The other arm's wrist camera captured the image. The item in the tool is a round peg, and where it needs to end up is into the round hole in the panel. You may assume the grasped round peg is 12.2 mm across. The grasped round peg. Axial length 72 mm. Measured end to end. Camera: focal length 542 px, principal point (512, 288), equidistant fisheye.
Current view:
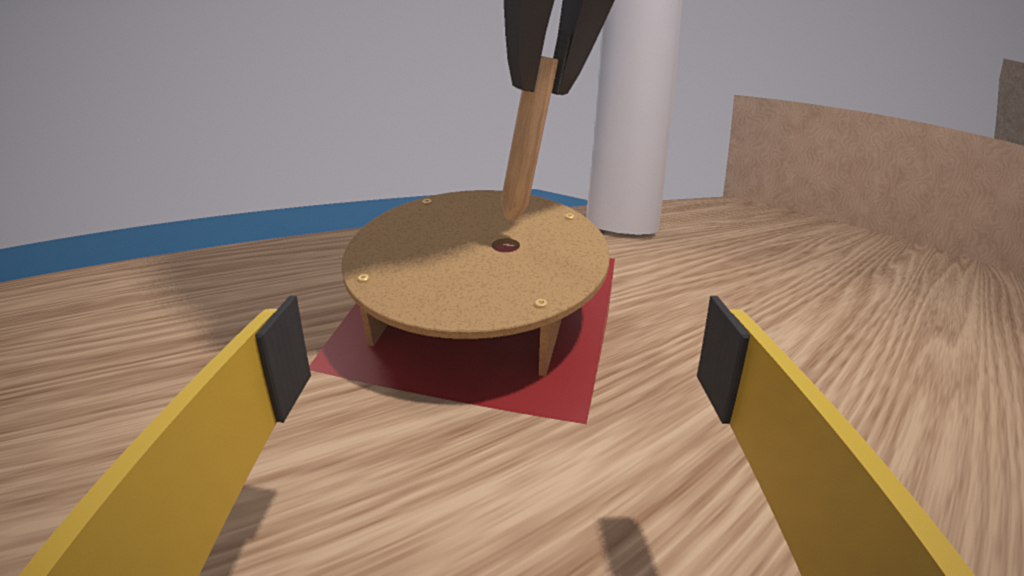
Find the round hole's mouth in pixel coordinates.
(505, 245)
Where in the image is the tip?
(511, 217)
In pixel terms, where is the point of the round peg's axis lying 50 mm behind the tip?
(533, 107)
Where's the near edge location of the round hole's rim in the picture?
(505, 252)
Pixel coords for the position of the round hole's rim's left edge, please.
(491, 245)
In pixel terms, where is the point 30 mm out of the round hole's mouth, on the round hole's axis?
(505, 184)
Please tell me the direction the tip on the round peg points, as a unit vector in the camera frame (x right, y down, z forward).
[-0.18, 0.88, 0.45]
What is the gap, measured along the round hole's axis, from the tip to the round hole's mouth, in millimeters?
12.1 mm
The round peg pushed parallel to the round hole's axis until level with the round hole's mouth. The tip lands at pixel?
(511, 241)
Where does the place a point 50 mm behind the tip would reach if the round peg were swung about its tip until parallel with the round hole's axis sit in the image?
(510, 108)
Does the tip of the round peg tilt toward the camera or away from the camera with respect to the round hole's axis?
Toward
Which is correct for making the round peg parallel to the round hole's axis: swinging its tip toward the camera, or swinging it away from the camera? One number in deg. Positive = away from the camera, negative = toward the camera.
8
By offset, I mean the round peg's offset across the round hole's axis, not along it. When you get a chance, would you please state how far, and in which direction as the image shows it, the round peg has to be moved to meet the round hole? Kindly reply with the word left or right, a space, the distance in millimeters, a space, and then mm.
left 2.7 mm
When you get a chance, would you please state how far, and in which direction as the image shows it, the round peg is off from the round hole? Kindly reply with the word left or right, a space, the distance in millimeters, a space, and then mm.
right 2.7 mm
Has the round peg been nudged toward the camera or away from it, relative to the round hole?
Away from it
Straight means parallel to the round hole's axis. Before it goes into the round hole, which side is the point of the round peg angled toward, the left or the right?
It's angled toward the left.
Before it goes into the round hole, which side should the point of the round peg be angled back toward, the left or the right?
It should be angled back toward the right.
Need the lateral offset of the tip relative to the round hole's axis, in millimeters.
4.2 mm
